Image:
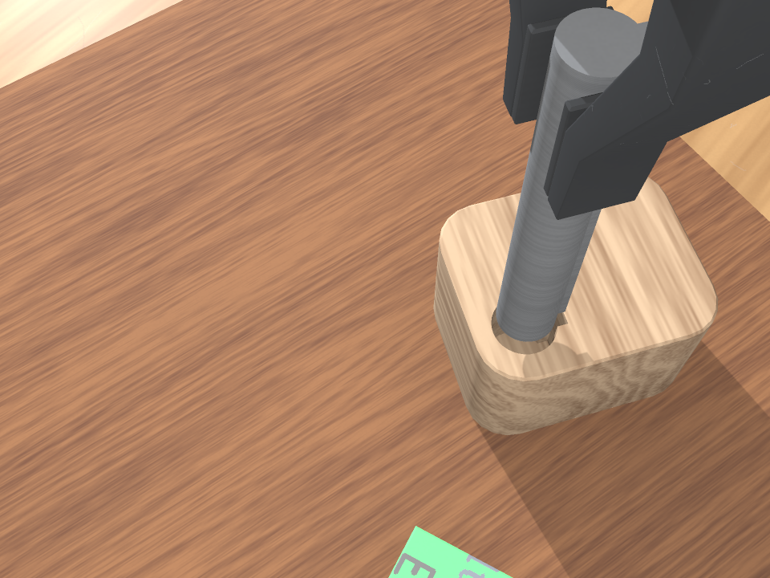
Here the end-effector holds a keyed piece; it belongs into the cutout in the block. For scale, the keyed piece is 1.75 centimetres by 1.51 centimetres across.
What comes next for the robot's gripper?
It's lined up and straight, so guide it straight in.
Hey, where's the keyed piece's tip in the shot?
[525, 314]
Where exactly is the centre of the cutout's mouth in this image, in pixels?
[524, 324]
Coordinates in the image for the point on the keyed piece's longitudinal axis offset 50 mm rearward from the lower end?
[555, 206]
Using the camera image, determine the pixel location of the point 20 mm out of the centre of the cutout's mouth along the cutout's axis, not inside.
[534, 287]
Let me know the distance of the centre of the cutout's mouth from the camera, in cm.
24.7 cm
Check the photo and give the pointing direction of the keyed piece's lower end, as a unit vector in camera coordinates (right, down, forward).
[0.01, 0.48, 0.88]
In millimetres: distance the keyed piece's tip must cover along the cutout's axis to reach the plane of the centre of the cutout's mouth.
6.1 mm
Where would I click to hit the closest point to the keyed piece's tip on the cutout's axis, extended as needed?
[527, 313]
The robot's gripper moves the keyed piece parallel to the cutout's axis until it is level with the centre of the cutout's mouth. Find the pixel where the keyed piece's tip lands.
[522, 325]
